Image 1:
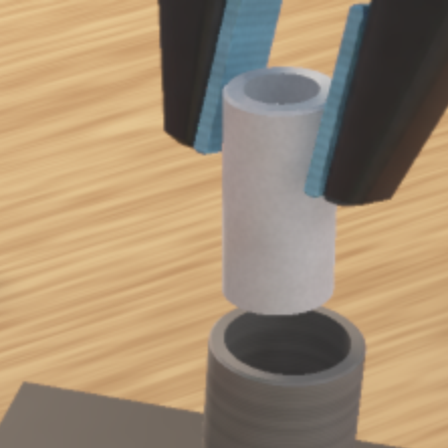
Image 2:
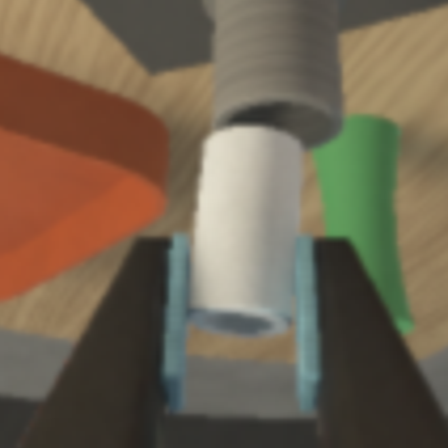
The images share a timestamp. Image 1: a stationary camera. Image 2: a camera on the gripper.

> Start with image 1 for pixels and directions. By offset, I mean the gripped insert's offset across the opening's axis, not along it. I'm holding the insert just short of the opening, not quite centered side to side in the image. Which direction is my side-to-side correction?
Rightward.
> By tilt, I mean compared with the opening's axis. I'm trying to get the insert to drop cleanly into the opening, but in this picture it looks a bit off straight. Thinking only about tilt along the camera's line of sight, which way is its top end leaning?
Away from the camera
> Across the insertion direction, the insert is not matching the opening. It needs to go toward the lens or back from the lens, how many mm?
Toward the lens, 4.2 mm.
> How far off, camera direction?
4.2 mm too far from the camera.
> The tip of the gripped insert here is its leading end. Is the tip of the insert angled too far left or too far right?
Too far right
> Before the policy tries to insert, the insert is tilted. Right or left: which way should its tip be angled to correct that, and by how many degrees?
Left, 3 degrees
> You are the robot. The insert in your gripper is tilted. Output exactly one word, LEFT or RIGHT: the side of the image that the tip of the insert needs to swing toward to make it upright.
LEFT
